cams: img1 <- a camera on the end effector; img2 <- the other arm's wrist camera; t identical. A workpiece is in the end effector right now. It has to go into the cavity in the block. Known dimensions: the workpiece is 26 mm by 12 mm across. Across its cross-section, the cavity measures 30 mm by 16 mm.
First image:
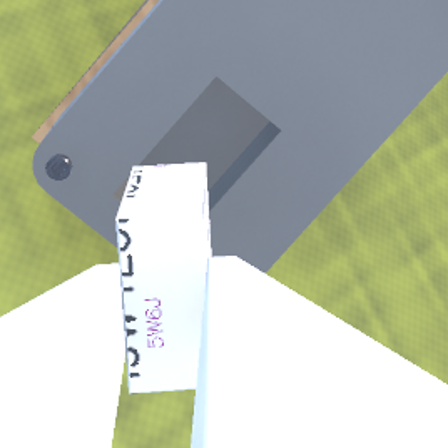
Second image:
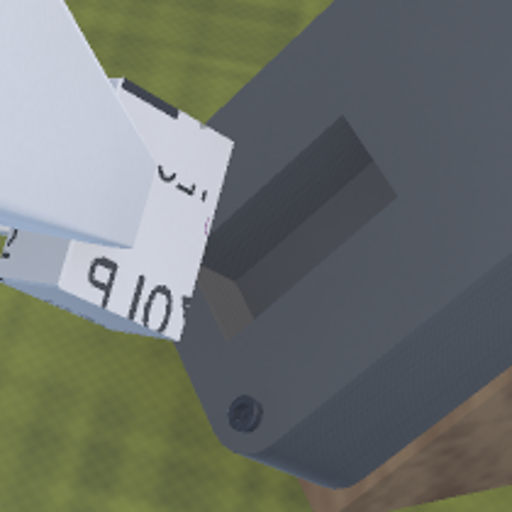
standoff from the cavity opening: 16 mm

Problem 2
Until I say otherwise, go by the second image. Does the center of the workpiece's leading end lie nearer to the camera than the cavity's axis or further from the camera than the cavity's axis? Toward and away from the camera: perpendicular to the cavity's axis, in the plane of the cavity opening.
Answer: further

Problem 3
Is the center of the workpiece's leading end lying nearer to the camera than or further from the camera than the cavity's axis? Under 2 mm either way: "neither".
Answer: neither
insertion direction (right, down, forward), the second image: [0.73, 0.37, 0.57]

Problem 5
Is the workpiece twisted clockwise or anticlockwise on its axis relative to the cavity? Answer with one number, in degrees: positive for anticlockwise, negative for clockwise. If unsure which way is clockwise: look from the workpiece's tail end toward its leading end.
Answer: +43.8
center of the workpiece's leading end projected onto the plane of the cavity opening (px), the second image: [250, 277]
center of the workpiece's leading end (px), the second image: [173, 237]
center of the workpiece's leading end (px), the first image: [174, 238]
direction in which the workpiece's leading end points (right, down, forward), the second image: [0.73, 0.37, 0.57]
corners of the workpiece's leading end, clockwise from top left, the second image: [166, 142], [235, 143], [180, 342], [112, 330]
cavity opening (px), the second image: [284, 228]
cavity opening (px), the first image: [196, 163]
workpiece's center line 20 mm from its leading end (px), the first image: [165, 301]
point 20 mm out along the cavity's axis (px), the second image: [187, 175]
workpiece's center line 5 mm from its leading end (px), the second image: [147, 224]
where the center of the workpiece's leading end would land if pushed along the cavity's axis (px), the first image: [179, 200]

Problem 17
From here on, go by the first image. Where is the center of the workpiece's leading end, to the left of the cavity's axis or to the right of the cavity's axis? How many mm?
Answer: left, 2 mm

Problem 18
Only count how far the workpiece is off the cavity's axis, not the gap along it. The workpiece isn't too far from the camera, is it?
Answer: Yes, it is.

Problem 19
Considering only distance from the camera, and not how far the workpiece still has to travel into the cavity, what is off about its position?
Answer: It is too far from the camera

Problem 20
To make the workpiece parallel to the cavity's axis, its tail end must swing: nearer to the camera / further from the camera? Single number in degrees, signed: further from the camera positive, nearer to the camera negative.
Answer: 0.0
